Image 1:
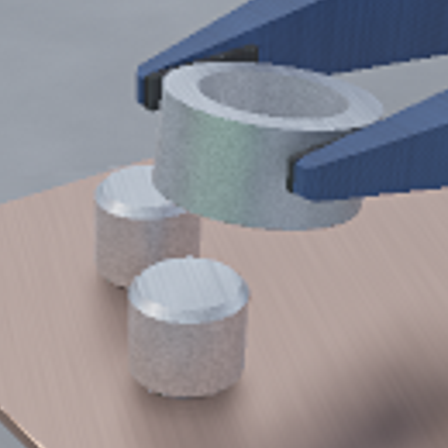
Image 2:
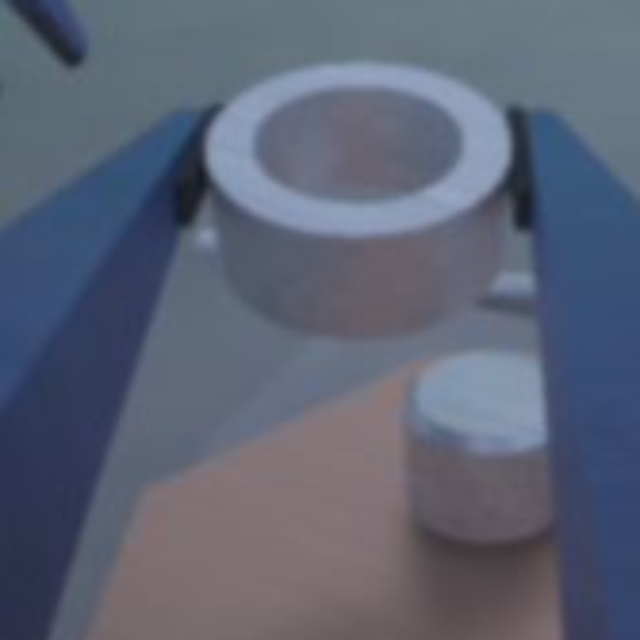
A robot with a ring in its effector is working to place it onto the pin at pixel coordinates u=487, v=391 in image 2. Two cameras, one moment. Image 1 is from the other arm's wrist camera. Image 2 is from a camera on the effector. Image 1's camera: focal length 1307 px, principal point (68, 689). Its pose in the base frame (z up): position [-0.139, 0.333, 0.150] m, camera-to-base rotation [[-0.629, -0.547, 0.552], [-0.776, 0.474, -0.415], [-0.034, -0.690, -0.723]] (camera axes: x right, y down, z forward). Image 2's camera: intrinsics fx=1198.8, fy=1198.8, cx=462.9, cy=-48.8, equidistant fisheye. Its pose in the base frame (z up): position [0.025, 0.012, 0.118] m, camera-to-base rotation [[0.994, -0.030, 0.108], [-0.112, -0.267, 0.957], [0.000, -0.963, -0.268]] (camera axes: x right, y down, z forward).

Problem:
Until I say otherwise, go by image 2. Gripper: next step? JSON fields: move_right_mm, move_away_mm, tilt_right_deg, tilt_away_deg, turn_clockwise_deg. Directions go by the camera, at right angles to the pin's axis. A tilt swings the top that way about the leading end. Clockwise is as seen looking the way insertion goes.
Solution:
{"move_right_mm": 17.9, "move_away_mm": 0.8, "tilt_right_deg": -1, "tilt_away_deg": 9, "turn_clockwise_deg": 0}
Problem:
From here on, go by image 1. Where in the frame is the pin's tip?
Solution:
(189, 282)
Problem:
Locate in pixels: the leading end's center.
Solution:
(255, 191)
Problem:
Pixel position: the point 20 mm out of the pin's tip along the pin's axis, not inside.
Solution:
(192, 191)
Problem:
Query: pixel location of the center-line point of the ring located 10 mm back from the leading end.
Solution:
(265, 136)
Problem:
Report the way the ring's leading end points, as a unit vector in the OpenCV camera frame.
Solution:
[-0.09, 0.76, 0.64]
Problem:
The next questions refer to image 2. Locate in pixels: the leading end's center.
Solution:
(360, 244)
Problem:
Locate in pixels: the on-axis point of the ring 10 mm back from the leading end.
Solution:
(359, 186)
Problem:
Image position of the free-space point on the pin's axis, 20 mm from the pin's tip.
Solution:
(489, 279)
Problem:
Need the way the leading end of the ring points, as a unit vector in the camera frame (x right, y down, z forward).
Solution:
[-0.03, 0.91, 0.42]
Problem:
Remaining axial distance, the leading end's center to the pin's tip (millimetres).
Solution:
27 mm
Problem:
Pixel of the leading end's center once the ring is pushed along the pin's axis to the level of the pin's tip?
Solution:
(367, 396)
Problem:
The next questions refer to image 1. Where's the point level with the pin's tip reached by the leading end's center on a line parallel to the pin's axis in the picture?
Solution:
(246, 316)
